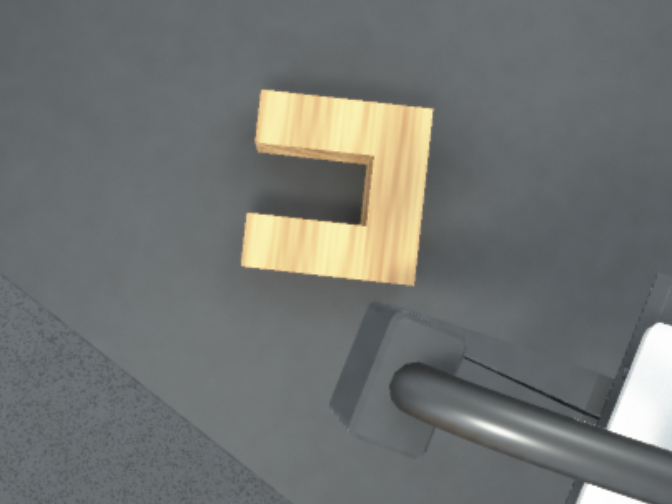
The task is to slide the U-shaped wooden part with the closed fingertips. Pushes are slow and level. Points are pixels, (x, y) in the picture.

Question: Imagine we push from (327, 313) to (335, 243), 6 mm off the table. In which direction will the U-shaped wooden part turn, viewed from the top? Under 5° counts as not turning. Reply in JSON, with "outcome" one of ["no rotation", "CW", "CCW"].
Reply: {"outcome": "no rotation"}
